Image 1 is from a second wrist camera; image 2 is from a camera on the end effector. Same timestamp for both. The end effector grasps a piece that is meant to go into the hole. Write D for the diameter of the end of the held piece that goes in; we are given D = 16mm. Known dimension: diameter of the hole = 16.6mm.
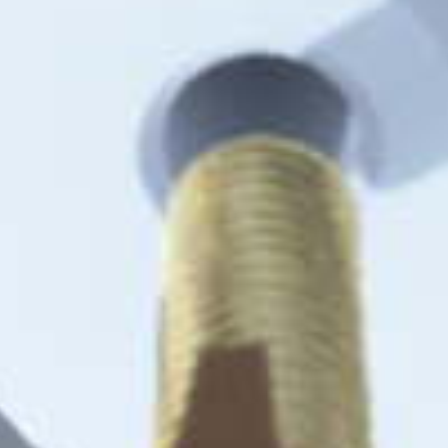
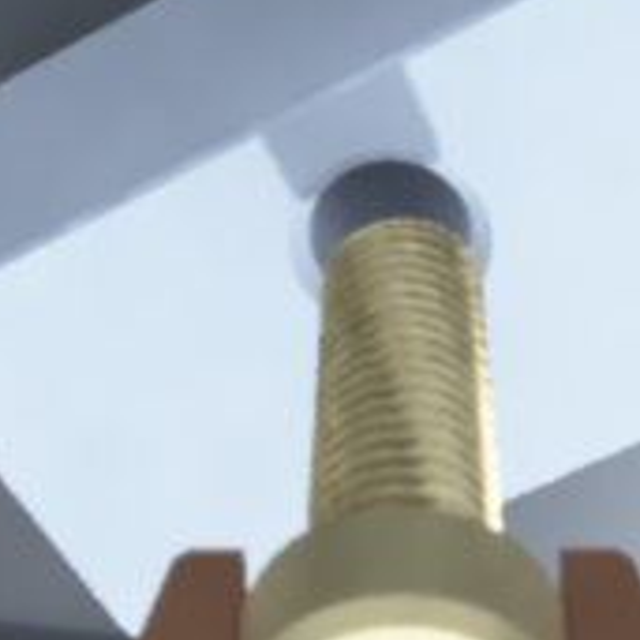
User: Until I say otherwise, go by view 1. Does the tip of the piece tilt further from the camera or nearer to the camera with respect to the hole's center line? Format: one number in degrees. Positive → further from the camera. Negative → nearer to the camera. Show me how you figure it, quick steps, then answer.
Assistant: If it were straight, the piece would be seen about 30° from end-on
It's seen about 30° from end-on
Its rear end leans 30 - 30 = 0°
So: 0
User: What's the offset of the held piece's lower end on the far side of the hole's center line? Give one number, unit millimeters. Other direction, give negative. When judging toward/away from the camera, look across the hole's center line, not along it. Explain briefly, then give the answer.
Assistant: View 1: tip at [262, 219], hole at [260, 153]
View 2: tip at [402, 287], hole at [390, 243]
Let g be the gap along the axis, d the offset away from view 1's camera, and s the offset to the right in view 1
s ≈ 0.2 mm
In view 1 it looks 5.3 mm out along the axis: 0.48 g + 0.88 d = 5.3
In view 2 it looks 1.3 mm across the axis (right is positive): 0.99 d + 0.11 s = 1.3
Solving: g = 8.7 mm, d = 1.3 mm
So: 1.3
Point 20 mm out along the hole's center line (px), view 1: [259, 278]
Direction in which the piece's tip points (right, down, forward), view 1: [0.00, -0.55, 0.83]
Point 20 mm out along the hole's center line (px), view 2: [389, 348]
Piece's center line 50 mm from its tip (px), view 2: [402, 612]
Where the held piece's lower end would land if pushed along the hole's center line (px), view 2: [402, 243]
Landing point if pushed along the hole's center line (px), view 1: [262, 166]
